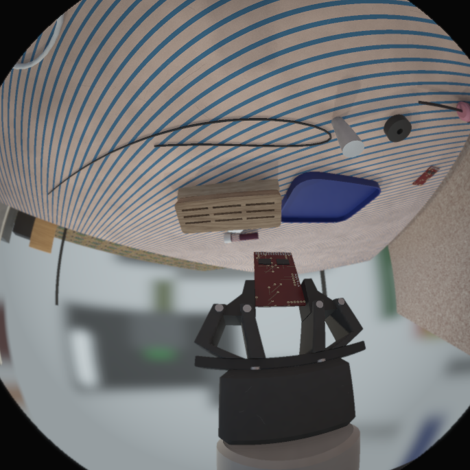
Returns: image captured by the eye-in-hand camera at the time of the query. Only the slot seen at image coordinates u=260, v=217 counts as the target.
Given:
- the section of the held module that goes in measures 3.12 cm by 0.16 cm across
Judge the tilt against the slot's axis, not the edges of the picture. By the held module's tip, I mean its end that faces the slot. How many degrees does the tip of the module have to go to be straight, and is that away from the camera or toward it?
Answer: 4°, toward the camera
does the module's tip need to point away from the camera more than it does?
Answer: no
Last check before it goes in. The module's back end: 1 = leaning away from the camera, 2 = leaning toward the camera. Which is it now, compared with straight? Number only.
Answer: 2
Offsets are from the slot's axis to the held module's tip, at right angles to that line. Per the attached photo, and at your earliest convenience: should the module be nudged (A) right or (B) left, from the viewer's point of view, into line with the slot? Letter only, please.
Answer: B
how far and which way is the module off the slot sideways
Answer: 5.1 mm right
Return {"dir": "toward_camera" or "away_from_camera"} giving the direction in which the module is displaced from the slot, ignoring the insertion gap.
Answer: {"dir": "toward_camera"}
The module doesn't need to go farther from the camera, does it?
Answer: Yes, it does.
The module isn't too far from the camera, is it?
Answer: No, it isn't.
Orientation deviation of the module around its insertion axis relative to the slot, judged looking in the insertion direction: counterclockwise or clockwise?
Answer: clockwise
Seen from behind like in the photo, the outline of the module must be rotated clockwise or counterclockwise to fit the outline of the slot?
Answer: counterclockwise
